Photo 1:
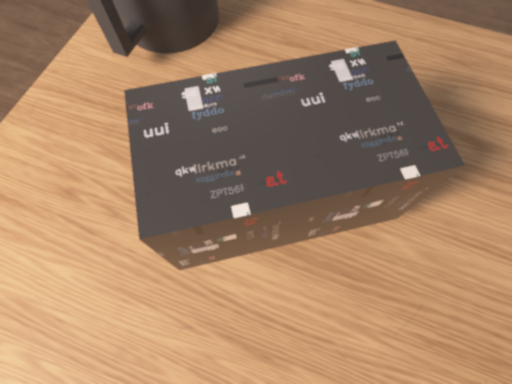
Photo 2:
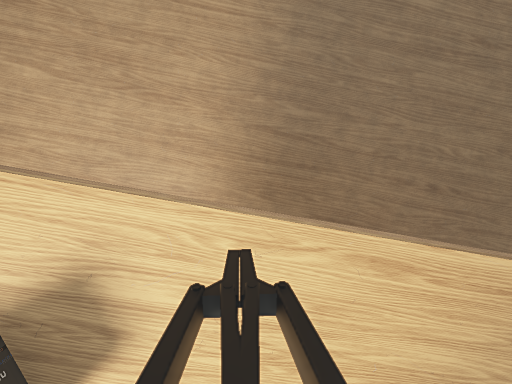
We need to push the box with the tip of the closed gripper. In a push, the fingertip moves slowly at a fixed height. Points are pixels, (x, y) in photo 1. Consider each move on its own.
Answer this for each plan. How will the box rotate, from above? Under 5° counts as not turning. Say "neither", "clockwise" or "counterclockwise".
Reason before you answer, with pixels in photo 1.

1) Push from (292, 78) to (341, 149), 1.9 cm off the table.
Center of mass: (279, 163)
Looking along the push, its line passes 4.5 cm left of the center of mass.
Pushing on the left turns it clockwise.
Answer: clockwise

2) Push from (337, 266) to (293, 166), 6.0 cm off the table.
Center of mass: (279, 163)
The line of the push goes through the center of mass.
That leaves almost no lever to turn it.
Answer: neither
